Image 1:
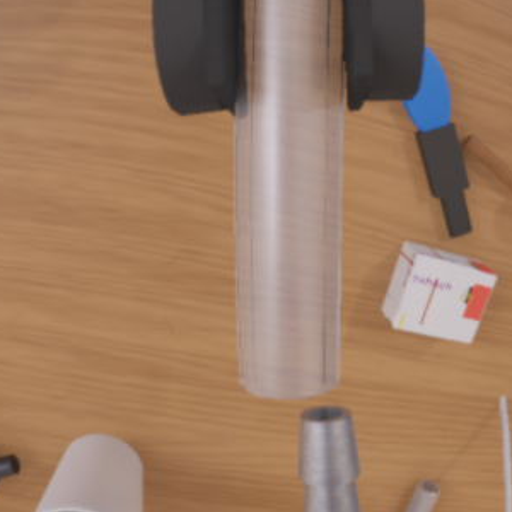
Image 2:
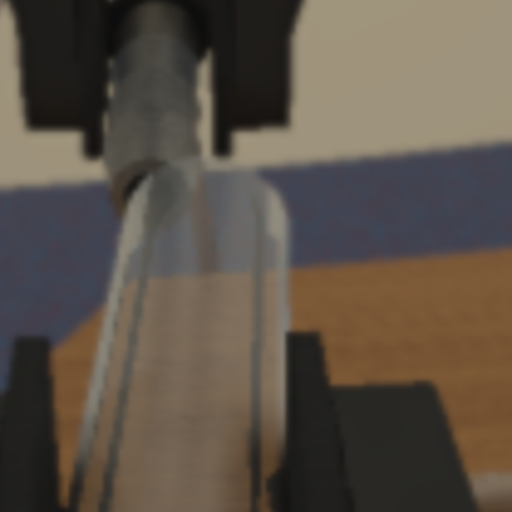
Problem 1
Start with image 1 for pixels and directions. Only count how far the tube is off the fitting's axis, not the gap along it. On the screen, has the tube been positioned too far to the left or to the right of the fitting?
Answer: It has been positioned too far to the left.

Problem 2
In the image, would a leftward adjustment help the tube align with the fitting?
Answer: No

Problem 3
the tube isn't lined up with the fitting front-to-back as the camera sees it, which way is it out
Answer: back, away from the camera

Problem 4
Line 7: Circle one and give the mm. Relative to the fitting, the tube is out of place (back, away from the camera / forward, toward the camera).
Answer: Back, away from the camera, 0.8 mm

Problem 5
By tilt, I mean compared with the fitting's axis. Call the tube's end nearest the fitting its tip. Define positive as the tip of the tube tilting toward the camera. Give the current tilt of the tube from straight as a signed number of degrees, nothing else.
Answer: -2

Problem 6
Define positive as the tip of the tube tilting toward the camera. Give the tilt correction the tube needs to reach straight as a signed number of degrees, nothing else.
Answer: 2

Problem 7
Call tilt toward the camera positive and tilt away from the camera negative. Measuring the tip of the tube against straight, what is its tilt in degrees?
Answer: -2°

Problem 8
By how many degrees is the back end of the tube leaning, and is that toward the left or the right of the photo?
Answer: 3°, toward the right.

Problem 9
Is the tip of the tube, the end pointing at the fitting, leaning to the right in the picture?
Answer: No

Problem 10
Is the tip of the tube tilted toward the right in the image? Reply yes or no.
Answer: no
